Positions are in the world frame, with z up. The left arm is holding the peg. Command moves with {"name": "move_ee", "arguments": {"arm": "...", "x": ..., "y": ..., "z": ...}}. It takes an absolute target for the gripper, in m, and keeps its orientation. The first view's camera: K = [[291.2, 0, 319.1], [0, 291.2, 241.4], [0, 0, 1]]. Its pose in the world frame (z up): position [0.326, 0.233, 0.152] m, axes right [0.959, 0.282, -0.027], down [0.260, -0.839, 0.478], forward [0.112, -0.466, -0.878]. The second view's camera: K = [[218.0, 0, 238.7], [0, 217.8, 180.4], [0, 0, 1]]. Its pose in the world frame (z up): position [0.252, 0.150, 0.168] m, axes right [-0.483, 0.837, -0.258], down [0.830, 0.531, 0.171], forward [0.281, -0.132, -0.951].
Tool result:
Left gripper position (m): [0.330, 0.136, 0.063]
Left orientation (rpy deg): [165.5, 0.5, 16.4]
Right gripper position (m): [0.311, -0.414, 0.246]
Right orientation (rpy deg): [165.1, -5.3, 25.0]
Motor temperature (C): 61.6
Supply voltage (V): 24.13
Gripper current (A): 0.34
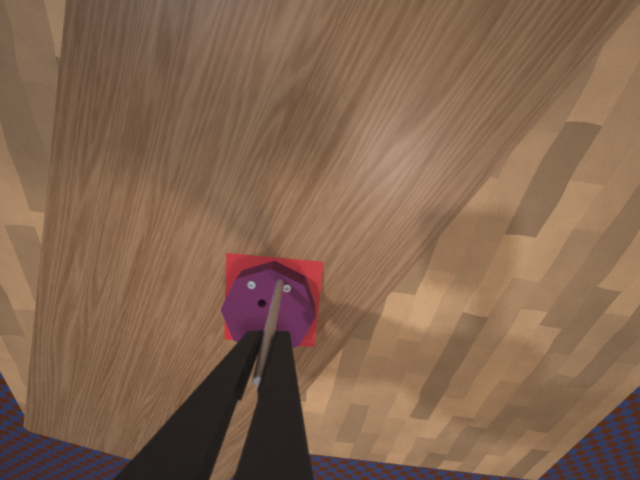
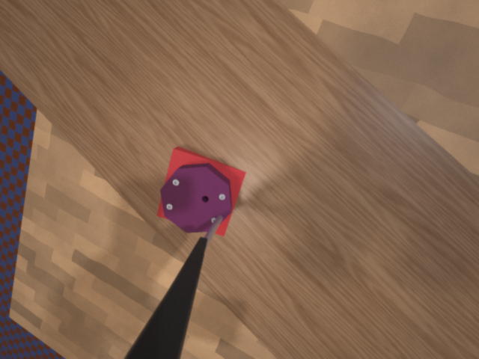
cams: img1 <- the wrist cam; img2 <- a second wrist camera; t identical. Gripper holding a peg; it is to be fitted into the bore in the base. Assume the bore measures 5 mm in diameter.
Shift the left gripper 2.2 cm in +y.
{"name": "move_ee", "arguments": {"arm": "left", "x": 0.330, "y": 0.158, "z": 0.063}}
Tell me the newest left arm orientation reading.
[165.5, 0.5, 16.4]
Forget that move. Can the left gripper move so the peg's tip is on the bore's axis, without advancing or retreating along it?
{"name": "move_ee", "arguments": {"arm": "left", "x": 0.323, "y": 0.120, "z": 0.067}}
